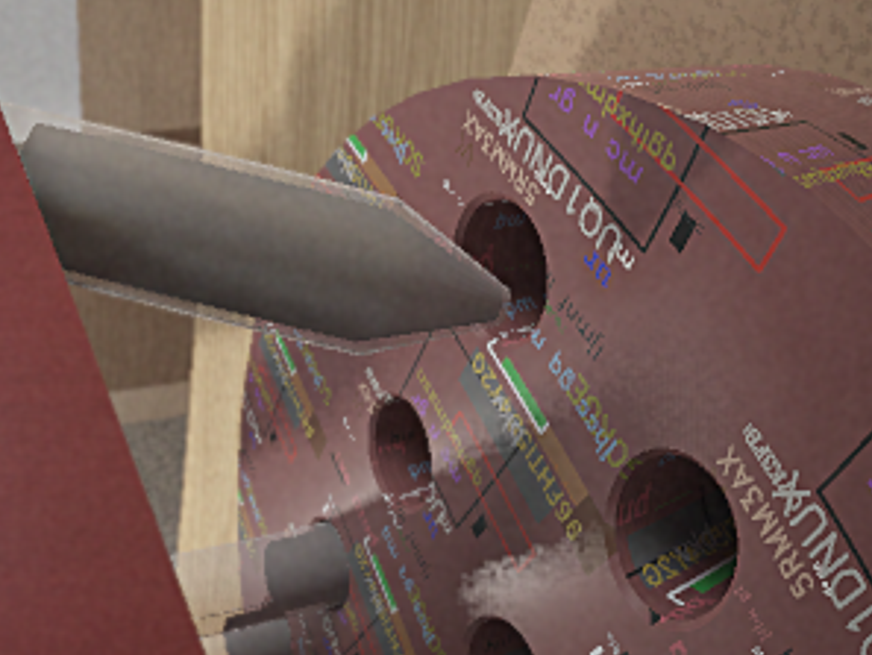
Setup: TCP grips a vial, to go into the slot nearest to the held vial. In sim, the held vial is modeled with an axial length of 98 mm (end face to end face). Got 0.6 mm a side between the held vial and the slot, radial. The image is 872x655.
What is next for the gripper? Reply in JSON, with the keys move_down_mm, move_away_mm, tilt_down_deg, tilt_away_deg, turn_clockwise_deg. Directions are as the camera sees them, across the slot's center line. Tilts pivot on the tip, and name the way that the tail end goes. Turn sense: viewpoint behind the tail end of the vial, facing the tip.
{"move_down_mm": -4.1, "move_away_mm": 10.1, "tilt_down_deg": 22, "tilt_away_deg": -12, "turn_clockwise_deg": 0}
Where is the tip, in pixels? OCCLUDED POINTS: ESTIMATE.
(501, 306)
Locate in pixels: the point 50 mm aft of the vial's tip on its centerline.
(65, 199)
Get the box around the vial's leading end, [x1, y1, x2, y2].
[492, 287, 510, 325]
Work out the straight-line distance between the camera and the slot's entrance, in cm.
10.9 cm
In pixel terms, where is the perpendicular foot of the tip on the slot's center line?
(446, 281)
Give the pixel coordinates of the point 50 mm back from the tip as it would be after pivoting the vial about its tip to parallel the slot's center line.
(53, 383)
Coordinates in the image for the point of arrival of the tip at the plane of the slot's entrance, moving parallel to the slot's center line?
(552, 294)
